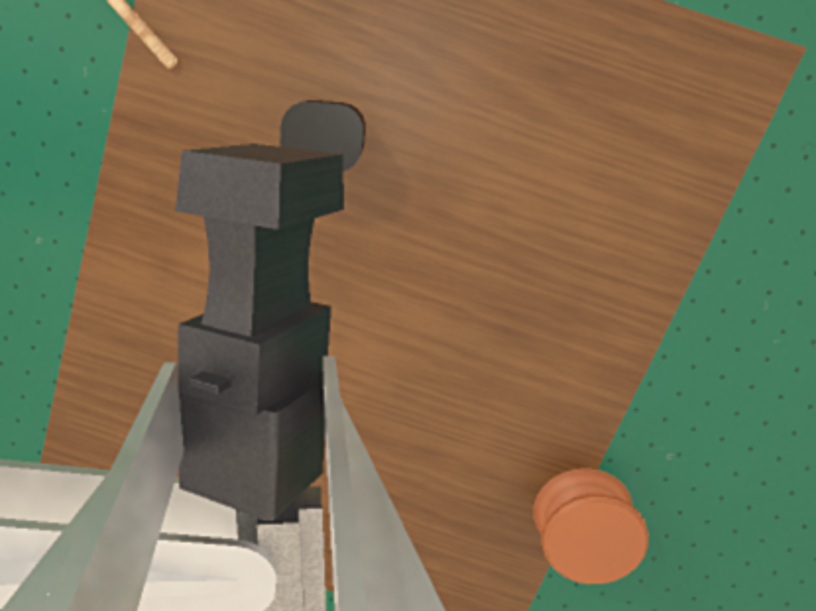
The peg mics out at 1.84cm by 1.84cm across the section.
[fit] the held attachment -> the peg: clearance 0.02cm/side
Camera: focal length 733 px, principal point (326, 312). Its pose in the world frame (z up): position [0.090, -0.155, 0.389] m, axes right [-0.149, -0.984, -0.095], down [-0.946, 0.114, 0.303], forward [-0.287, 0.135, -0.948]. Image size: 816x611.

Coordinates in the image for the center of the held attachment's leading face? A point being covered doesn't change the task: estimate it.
(252, 479)

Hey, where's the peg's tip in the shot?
(279, 498)

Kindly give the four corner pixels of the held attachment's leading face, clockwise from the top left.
(175, 488), (237, 443), (325, 471), (270, 524)

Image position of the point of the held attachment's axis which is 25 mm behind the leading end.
(257, 373)

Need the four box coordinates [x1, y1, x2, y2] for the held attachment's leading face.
[175, 443, 325, 524]

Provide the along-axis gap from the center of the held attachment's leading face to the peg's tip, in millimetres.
5

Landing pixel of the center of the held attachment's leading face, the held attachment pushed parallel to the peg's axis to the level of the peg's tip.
(254, 499)

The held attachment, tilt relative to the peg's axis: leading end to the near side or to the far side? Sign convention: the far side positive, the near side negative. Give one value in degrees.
-1

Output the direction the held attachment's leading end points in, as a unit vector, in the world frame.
[-0.98, 0.22, 0.00]

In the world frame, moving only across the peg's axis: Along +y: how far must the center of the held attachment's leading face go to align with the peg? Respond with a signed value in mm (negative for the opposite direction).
-5

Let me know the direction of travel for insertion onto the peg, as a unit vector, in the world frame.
[-0.99, 0.12, -0.03]

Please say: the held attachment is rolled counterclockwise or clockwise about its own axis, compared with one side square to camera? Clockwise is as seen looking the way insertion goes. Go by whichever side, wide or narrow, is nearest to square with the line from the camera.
clockwise

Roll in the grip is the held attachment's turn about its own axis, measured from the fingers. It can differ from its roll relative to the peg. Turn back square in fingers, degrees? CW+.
-29°

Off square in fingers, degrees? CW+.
+29°

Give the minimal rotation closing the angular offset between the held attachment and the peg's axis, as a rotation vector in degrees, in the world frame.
[0, -2, 5]

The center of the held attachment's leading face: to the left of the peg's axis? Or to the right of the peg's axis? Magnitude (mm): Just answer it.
5 mm left

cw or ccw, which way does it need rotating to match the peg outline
ccw

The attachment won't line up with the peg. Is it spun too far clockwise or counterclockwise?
It's spun 29° too far clockwise.

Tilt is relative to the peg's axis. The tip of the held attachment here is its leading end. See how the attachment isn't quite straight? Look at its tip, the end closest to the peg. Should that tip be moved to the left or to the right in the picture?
Right

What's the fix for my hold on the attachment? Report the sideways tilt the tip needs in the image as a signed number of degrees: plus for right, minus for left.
6°
